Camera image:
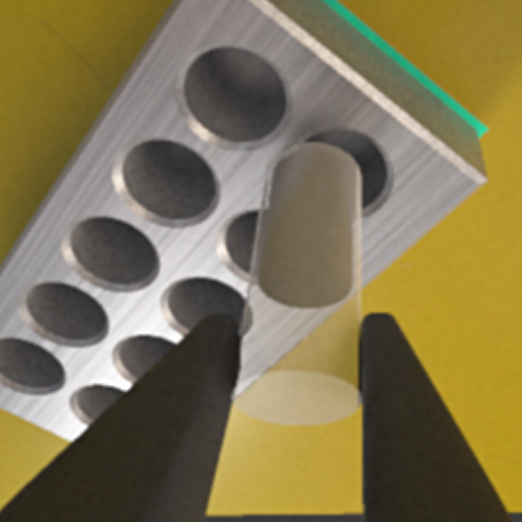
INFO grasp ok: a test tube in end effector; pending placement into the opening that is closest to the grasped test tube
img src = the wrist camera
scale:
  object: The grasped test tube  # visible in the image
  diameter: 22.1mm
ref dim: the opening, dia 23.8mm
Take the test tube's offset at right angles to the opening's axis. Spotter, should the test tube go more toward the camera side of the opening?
No
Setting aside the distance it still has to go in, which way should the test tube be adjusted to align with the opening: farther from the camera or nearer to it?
Farther
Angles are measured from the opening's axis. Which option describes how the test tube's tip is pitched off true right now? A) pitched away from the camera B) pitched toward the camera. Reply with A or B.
B
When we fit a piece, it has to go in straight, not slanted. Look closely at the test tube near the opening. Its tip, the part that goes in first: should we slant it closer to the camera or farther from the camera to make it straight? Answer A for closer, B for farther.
B
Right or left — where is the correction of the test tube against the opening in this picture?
Right
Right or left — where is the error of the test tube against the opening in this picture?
Left
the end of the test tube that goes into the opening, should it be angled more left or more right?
right
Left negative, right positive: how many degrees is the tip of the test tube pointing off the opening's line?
-7°
